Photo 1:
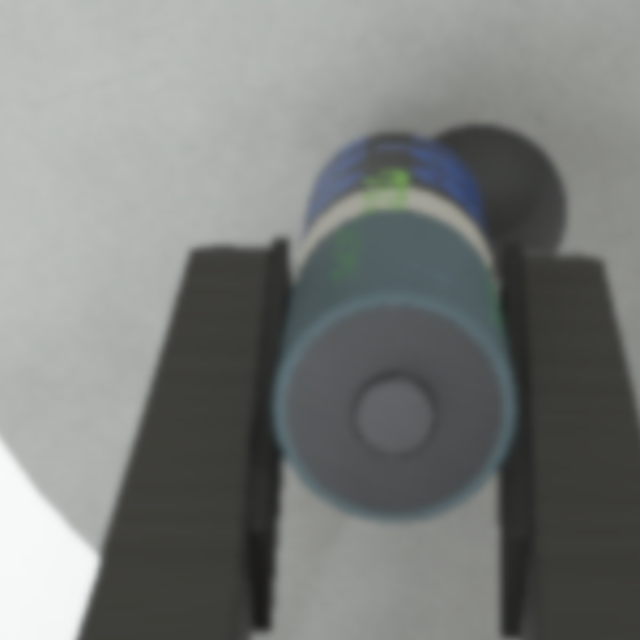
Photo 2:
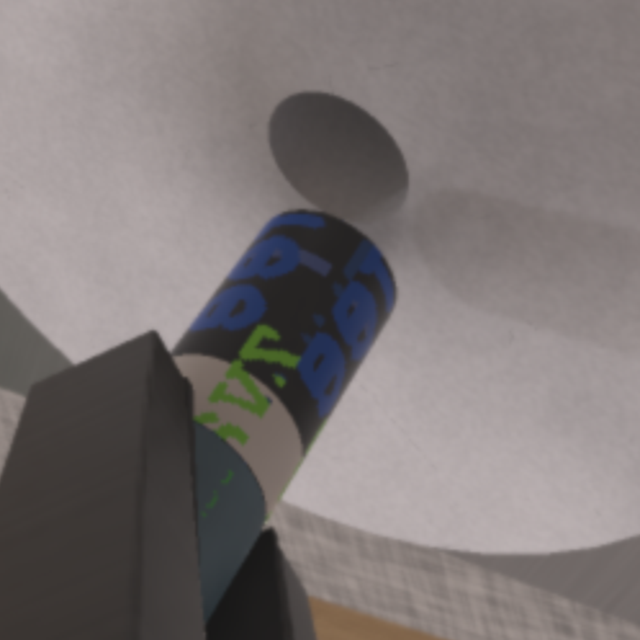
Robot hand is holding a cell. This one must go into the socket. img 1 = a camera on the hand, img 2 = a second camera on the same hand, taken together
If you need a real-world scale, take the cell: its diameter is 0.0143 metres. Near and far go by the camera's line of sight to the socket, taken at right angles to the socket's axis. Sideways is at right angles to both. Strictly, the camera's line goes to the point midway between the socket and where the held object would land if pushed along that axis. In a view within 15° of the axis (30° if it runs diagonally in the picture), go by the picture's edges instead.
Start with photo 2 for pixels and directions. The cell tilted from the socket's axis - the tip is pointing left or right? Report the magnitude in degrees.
2° left
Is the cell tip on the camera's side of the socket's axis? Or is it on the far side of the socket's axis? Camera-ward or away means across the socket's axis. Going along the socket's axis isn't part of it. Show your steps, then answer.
Tip at (326, 270), socket at (336, 158)
Gap along the axis ≈ 7.8 mm
Pushed straight in, it lands at (365, 220)
Its miss has a component of 30.8 px away from the camera
Scale that way ≈ 6.95 px/mm
Offset = 30.8 / 6.95 = 4.4 mm
Answer: Far side
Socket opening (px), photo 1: (479, 211)
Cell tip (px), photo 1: (394, 216)
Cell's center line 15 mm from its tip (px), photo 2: (256, 374)
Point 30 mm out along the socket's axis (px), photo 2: (166, 364)
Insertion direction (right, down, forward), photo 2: [0.55, -0.50, 0.67]
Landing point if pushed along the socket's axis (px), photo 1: (394, 203)
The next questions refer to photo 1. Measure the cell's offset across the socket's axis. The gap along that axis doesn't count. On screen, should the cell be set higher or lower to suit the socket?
lower
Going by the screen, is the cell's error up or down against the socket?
The error is up on the screen.
